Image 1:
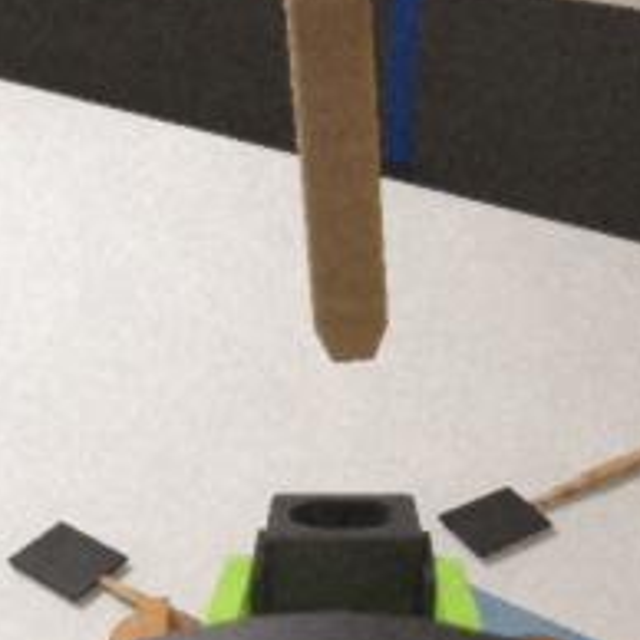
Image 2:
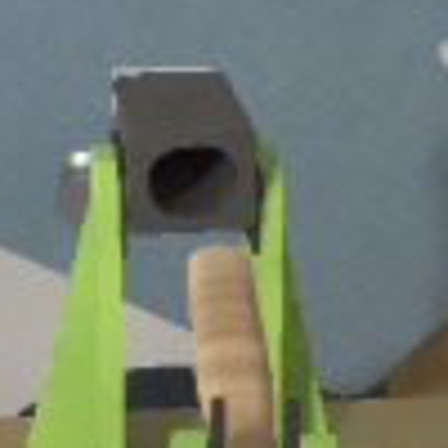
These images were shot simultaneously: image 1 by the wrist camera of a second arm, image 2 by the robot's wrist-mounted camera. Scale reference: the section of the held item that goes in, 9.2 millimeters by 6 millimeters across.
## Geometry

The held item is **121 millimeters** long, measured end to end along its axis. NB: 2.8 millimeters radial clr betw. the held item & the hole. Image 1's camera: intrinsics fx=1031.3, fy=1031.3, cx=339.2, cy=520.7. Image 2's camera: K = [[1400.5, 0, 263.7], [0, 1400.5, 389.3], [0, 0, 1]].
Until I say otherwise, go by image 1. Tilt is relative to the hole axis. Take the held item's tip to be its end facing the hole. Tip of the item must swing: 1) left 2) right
1

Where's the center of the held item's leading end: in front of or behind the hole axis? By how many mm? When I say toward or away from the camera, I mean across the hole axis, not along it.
4.1 mm in front

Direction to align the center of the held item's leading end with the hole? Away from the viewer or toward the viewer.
Away

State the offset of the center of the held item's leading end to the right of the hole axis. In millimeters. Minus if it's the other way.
1.1

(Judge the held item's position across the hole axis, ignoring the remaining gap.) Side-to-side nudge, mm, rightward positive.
-1.1 mm

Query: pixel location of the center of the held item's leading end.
[353, 358]

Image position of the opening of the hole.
[343, 513]

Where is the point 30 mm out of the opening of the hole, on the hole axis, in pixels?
[345, 285]

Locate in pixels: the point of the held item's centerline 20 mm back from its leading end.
[341, 188]

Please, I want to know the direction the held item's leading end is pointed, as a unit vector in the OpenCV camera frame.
[0.07, 0.93, 0.35]

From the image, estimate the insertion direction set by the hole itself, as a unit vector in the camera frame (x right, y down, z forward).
[-0.01, 0.94, 0.35]

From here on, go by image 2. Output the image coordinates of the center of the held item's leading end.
[217, 256]

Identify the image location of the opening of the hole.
[193, 182]

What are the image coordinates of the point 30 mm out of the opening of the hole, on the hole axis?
[218, 250]

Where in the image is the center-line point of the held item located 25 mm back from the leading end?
[227, 327]

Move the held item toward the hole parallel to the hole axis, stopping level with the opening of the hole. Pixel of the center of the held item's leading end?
[200, 206]

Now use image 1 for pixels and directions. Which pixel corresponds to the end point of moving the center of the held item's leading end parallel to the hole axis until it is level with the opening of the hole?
[351, 524]

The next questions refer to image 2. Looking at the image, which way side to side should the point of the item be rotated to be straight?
Left
